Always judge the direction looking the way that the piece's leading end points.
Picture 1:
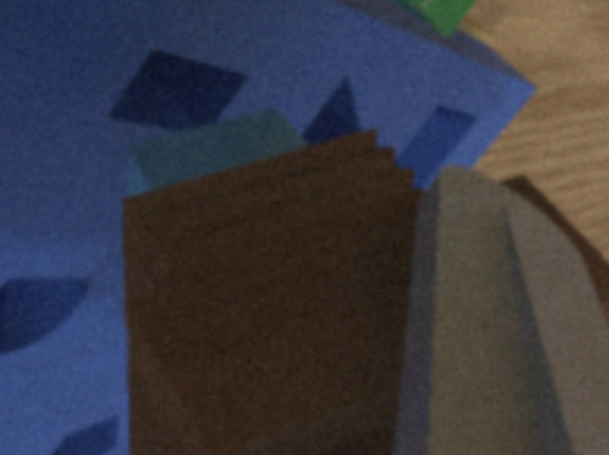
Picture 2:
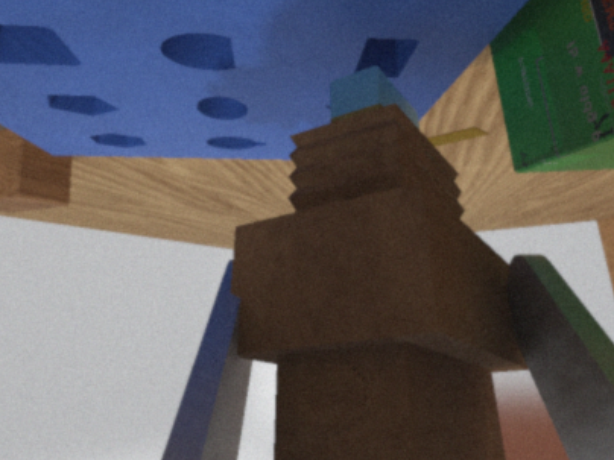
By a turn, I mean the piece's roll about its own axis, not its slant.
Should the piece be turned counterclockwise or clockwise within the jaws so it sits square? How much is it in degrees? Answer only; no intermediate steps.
30.0 deg clockwise
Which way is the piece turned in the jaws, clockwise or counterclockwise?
counterclockwise
